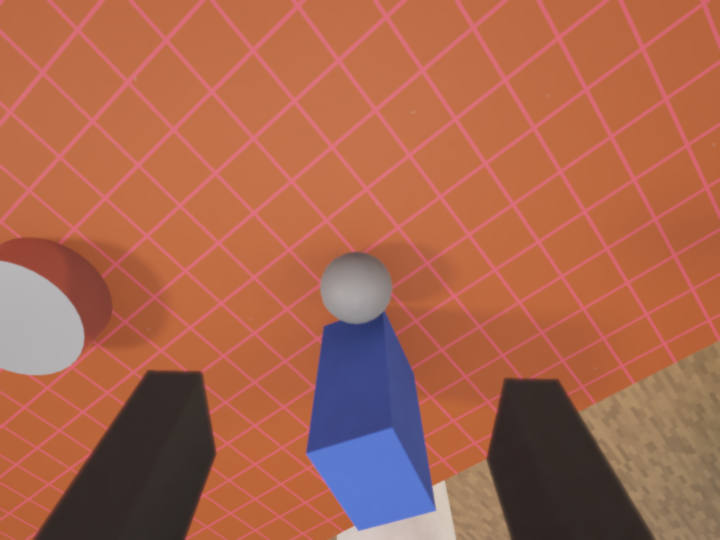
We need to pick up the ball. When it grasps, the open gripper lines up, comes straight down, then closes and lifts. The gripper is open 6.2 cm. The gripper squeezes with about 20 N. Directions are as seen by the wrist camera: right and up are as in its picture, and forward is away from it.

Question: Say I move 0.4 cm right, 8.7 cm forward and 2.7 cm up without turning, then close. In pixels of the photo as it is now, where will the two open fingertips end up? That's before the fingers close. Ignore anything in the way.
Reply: (292, 280) and (440, 284)

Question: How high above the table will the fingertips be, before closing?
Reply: 2.7 cm

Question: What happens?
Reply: It slips out of the fingers as they lift.

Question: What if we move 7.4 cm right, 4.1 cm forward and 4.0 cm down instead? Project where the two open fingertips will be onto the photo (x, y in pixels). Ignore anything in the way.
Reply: (494, 497) and (691, 501)

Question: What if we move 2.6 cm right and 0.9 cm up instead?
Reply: (327, 372) and (610, 378)

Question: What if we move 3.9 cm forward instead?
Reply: (254, 371) and (455, 376)

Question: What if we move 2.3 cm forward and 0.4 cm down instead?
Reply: (239, 400) and (468, 405)

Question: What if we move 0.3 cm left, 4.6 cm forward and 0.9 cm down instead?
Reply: (250, 392) and (440, 396)

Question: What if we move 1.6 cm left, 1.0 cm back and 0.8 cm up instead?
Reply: (109, 391) and (428, 398)
